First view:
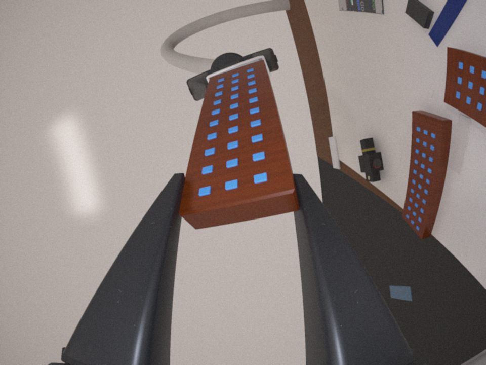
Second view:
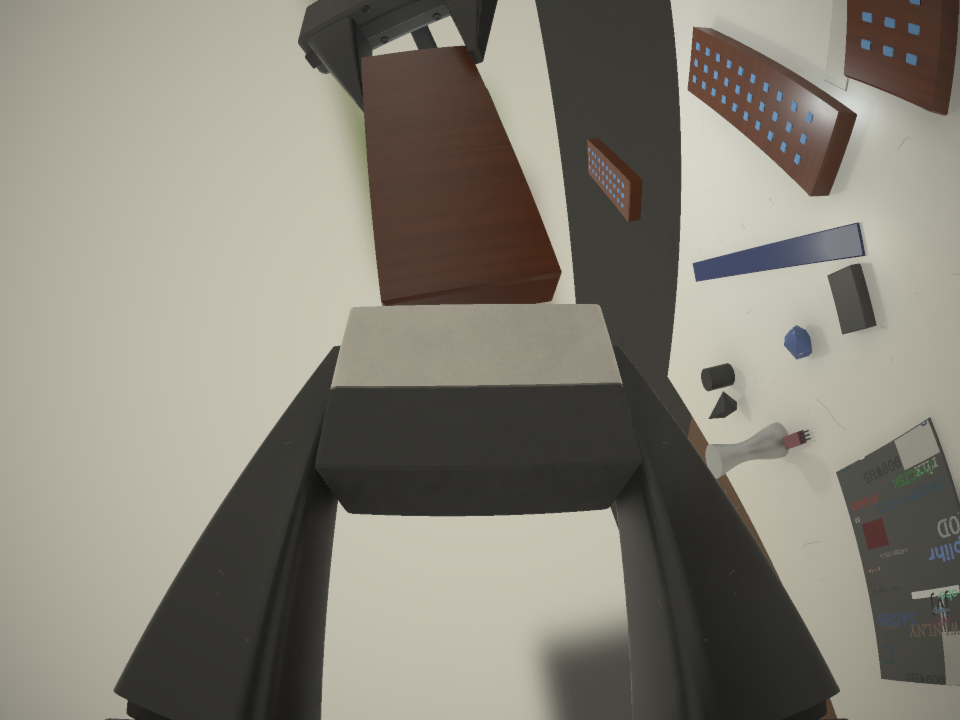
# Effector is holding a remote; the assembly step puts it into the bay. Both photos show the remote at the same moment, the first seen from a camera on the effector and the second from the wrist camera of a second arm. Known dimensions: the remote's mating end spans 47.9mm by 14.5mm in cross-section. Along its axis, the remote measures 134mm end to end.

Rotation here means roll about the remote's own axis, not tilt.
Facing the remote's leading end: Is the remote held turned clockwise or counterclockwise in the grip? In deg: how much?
Clockwise, 21 degrees

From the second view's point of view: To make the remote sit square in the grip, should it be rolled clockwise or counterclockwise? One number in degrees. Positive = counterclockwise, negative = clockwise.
+21

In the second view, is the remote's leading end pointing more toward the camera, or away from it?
Toward

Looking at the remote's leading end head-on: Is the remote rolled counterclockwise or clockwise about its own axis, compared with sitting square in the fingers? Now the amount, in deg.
Clockwise, 21 degrees
